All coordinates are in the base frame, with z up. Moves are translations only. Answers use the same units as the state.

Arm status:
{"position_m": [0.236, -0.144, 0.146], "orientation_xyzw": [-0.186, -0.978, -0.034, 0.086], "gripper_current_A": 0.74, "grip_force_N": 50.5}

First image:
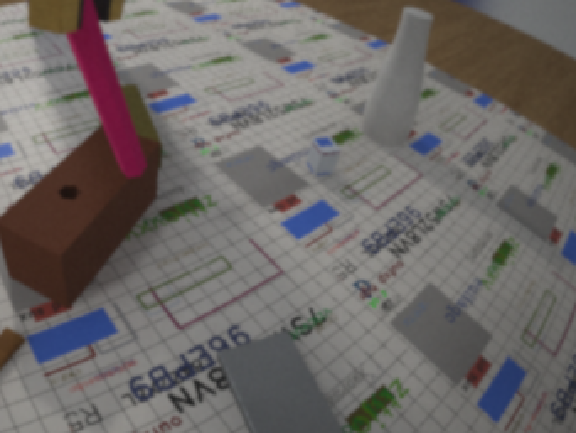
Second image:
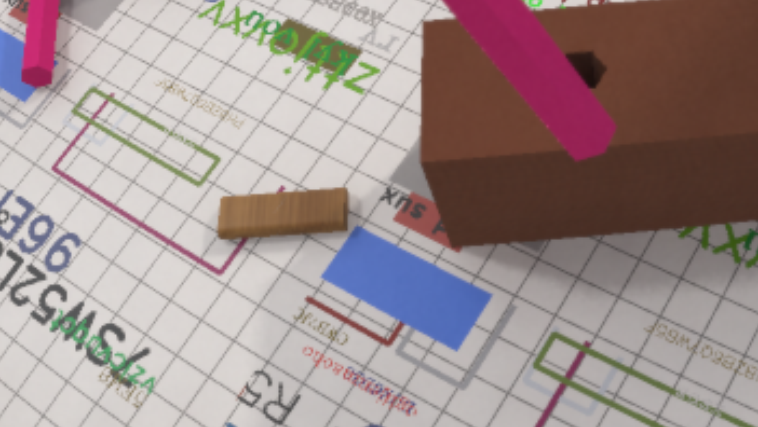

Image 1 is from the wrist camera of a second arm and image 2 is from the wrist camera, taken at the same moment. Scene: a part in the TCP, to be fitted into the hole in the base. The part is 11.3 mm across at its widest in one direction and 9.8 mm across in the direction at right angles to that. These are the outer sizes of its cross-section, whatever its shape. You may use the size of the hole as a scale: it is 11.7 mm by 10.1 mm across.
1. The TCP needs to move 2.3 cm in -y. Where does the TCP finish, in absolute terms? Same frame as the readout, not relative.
[0.236, -0.167, 0.146]
